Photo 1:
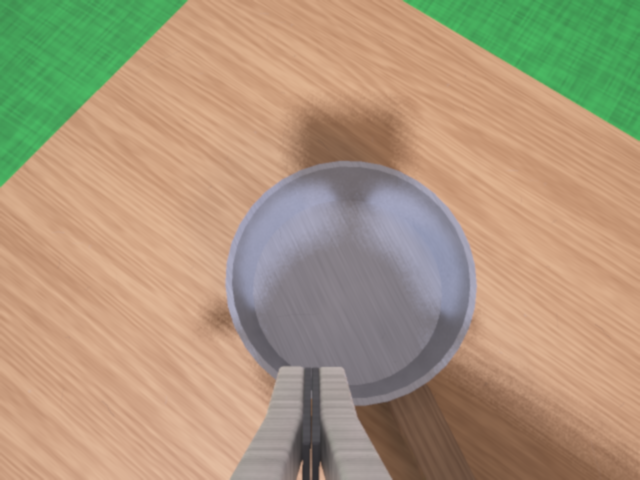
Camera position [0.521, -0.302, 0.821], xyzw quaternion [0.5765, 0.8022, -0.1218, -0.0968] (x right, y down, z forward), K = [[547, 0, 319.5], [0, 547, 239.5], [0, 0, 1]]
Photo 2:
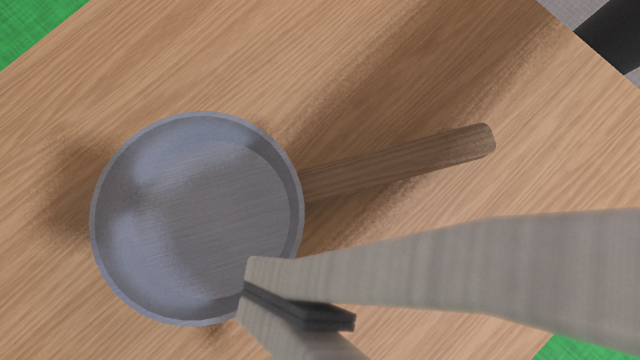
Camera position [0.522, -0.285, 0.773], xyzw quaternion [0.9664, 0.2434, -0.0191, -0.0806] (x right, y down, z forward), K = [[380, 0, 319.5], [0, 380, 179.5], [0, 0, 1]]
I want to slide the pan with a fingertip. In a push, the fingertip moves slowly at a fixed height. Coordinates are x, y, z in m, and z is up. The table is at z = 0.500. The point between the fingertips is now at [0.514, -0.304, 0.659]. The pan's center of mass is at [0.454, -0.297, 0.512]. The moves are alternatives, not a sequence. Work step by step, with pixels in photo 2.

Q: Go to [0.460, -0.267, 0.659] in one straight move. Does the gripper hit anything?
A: Path of the gripper's tip: [264, 290] to [174, 100]
Height above the table: 0.159 m to 0.159 m
Nothing is in the way.
Answer: No

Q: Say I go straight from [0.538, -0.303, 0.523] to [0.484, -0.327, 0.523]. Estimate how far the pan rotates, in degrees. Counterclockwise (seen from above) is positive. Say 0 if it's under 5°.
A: Center of mass: [224, 211]
Path: [327, 281] to [236, 274]
Looking along the push, its line passes 0.040 m left of the center of mass.
Pushing on the left turns it clockwise.
Answer: -20

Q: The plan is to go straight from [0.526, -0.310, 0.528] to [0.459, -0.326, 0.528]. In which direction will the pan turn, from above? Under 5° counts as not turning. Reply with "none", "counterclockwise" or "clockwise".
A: Center of mass: [224, 211]
Path: [306, 282] to [202, 253]
Looking along the push, its line passes 0.030 m left of the center of mass.
Pushing on the left turns it clockwise.
Answer: clockwise
